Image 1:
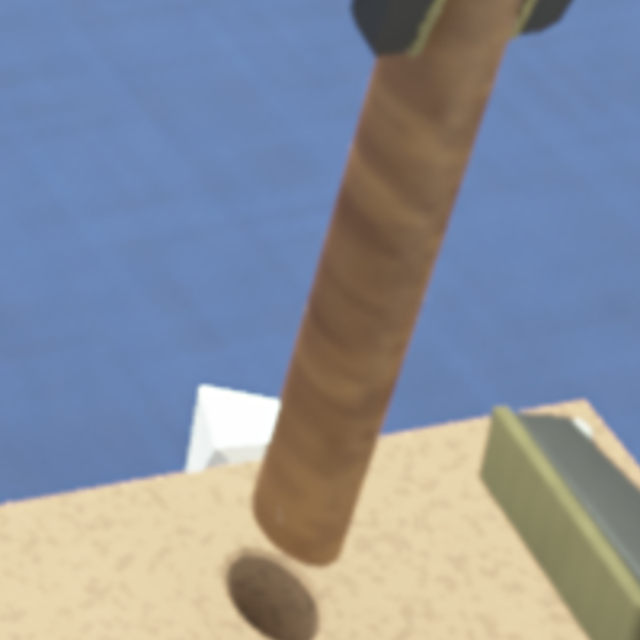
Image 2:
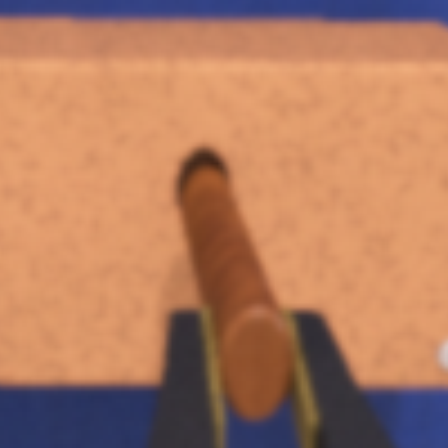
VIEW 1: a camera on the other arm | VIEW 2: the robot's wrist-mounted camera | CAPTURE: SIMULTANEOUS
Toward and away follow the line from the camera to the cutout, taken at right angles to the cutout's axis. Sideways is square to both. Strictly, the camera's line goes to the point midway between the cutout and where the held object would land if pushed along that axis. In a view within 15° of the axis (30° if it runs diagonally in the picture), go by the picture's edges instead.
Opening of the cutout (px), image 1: [274, 596]
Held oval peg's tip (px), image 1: [294, 529]
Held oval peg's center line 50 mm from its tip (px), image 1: [446, 29]
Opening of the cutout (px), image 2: [203, 191]
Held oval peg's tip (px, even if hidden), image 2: [206, 206]
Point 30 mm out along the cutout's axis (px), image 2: [220, 250]
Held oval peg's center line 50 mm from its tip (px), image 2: [243, 324]
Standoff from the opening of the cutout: 8.5 mm
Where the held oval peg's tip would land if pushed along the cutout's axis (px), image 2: [202, 191]
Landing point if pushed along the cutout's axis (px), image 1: [272, 597]

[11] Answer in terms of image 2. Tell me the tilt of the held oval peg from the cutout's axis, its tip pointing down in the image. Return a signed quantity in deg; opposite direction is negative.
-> 1
